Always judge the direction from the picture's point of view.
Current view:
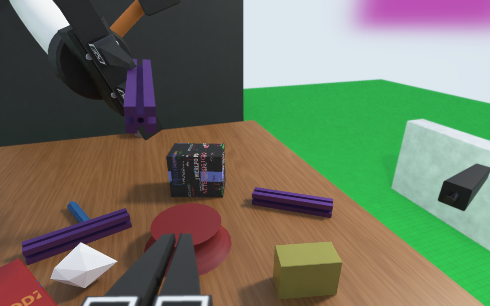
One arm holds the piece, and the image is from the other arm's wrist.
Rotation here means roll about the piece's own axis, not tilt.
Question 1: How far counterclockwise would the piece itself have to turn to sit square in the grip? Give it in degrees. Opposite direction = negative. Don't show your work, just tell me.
25

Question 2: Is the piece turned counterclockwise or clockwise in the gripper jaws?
Clockwise
